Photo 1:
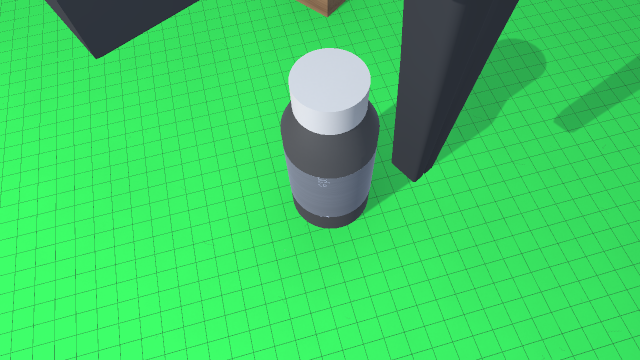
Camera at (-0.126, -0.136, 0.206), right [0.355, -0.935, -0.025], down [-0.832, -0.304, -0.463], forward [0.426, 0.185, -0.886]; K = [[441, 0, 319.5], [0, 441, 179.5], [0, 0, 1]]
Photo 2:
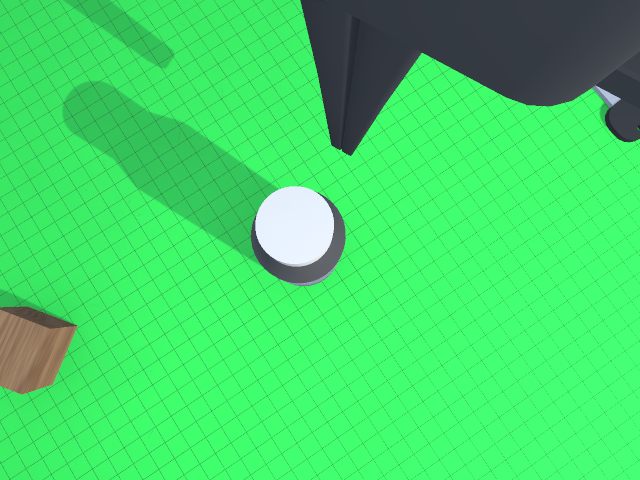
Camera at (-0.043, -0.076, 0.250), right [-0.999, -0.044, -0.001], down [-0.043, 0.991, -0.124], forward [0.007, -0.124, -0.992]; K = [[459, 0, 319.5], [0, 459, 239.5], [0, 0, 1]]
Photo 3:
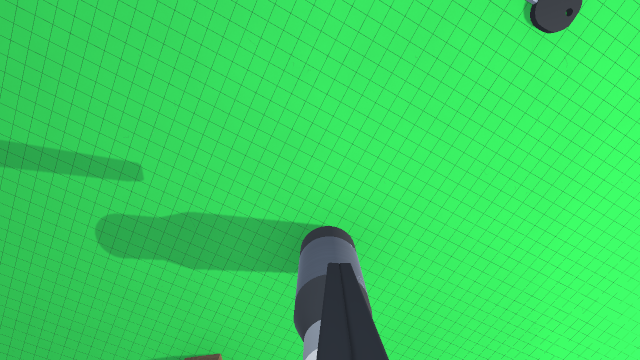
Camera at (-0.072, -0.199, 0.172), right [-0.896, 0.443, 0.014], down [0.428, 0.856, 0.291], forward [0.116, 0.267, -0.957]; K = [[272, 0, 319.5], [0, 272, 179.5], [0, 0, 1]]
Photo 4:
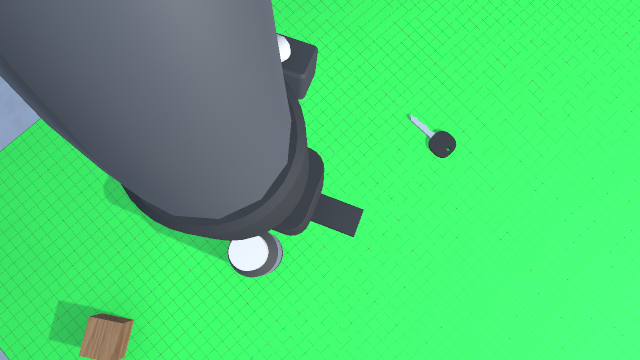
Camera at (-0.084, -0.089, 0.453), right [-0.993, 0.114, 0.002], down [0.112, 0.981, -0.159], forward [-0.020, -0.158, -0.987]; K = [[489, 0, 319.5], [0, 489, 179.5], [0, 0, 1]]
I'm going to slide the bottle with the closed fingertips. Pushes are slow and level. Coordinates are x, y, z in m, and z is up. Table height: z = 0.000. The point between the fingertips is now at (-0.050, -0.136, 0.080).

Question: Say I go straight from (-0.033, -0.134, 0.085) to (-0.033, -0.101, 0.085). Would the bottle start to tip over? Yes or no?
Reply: Yes
